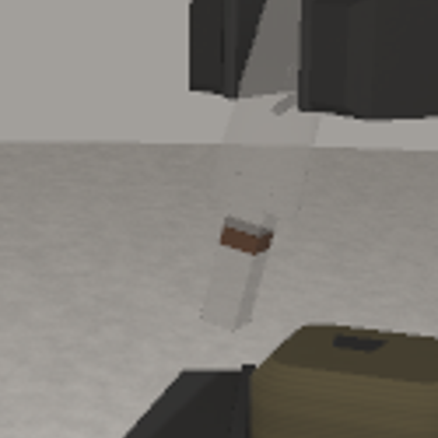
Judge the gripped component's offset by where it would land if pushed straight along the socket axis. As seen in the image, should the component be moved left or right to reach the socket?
Right

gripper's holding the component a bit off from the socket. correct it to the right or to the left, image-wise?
to the right

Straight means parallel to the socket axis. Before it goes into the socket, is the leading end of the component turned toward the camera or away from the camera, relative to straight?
away

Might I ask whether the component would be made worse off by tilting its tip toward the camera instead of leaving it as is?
No

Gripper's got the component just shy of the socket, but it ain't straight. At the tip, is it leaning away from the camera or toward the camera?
Away

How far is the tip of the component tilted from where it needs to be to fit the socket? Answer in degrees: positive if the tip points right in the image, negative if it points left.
-13°
